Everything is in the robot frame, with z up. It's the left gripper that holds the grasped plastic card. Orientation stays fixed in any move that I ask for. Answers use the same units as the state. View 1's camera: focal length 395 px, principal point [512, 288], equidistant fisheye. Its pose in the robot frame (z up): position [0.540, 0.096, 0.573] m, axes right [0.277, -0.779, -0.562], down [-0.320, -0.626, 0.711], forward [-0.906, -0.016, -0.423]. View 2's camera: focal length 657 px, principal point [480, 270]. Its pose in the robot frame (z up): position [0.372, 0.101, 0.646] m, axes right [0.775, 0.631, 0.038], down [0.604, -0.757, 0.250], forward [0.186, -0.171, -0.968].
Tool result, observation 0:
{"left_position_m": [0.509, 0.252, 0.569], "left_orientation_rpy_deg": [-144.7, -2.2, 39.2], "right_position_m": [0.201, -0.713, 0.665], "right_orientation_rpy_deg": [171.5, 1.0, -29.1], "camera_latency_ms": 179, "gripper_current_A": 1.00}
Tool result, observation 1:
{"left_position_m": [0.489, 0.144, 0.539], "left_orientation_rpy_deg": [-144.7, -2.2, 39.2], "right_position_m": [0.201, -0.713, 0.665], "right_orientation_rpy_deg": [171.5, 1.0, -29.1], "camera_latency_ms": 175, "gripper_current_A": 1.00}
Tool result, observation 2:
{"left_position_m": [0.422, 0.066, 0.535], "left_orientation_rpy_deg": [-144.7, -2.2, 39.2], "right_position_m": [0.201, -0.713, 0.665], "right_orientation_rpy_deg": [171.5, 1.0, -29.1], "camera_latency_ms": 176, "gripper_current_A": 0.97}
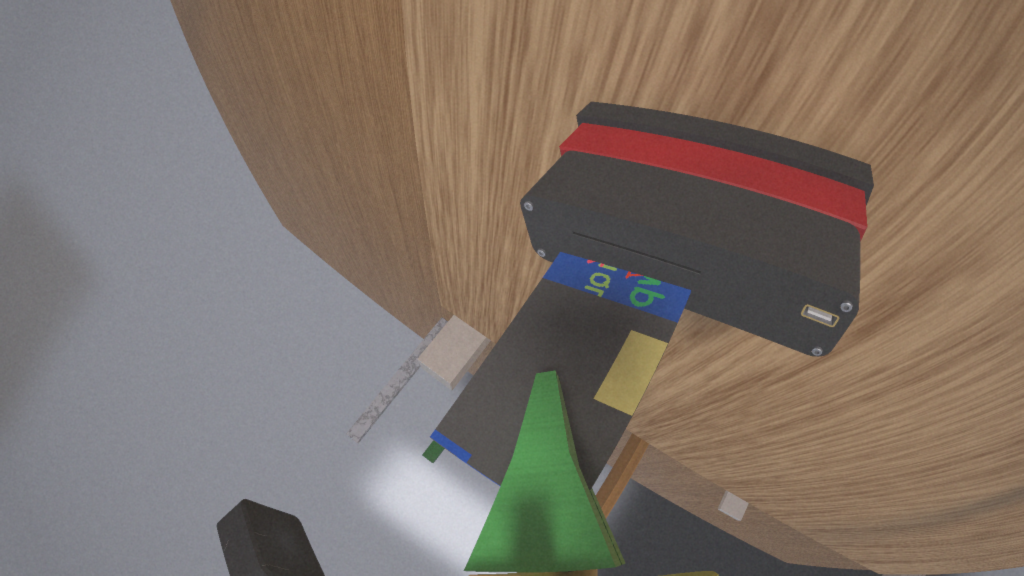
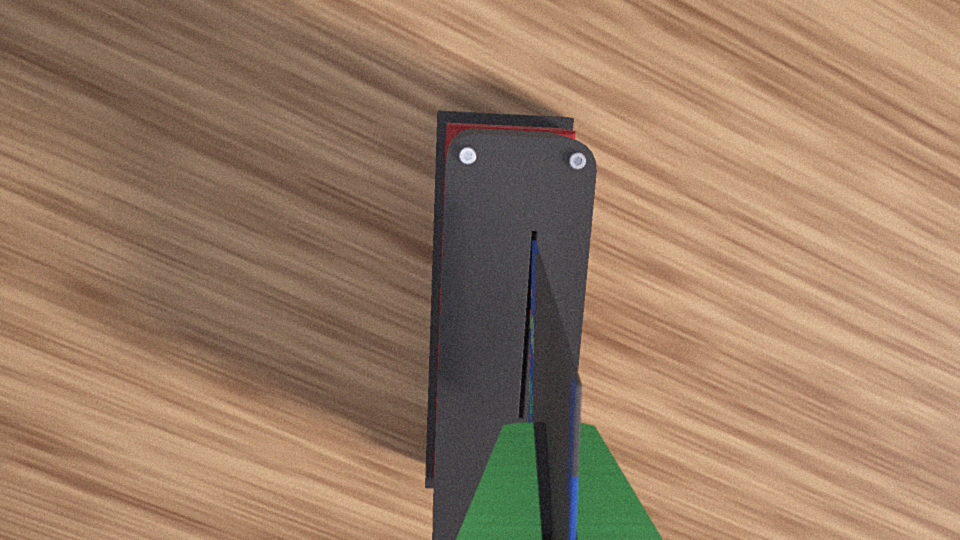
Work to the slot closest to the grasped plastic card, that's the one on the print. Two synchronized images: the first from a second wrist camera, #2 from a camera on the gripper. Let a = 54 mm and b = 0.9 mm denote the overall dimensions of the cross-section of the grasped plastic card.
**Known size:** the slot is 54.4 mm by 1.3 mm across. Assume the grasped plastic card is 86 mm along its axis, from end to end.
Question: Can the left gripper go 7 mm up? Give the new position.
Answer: [0.422, 0.066, 0.542]
